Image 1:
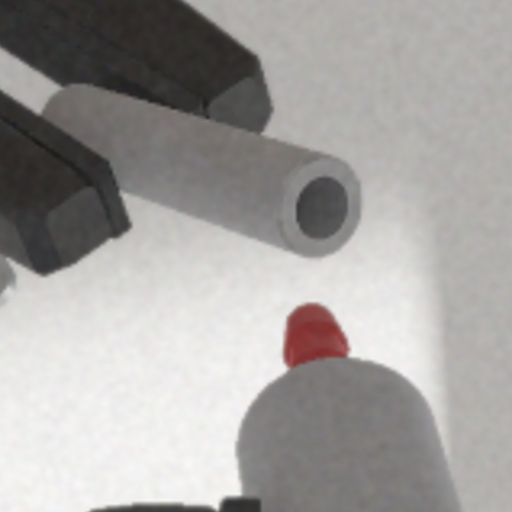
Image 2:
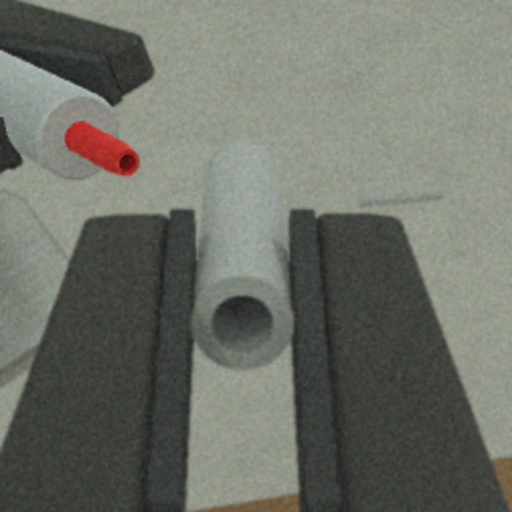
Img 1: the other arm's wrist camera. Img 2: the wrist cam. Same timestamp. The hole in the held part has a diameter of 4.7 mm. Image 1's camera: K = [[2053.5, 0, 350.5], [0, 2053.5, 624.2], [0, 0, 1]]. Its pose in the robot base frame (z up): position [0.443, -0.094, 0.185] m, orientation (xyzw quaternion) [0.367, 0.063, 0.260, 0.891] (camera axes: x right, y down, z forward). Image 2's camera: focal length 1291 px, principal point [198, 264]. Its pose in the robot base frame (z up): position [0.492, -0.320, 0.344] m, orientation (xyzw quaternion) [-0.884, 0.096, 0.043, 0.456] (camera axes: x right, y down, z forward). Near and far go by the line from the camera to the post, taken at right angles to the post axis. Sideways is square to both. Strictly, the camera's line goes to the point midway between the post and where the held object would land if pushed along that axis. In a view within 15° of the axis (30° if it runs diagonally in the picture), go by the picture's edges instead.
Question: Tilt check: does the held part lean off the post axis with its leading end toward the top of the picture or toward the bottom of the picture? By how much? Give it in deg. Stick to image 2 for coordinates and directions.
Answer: 16 degrees up
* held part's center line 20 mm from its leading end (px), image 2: [242, 240]
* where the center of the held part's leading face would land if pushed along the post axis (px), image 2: [141, 128]
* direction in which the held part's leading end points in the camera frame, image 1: [0.56, 0.33, -0.76]
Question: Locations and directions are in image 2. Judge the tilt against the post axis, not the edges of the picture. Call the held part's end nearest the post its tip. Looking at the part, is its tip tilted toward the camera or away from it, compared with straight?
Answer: away
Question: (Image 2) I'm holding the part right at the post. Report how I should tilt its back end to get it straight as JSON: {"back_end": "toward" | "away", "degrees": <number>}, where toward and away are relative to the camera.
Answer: {"back_end": "away", "degrees": 26}
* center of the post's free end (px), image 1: [310, 326]
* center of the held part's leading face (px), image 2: [242, 176]
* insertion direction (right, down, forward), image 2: [-0.47, -0.30, 0.83]
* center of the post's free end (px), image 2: [127, 163]
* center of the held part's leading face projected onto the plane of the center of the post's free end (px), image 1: [361, 364]
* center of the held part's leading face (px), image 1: [322, 208]
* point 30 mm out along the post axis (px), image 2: [254, 232]
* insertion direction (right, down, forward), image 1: [0.12, 0.58, -0.80]
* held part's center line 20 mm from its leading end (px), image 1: [185, 163]
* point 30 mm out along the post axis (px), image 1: [270, 139]
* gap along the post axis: 24.0 mm
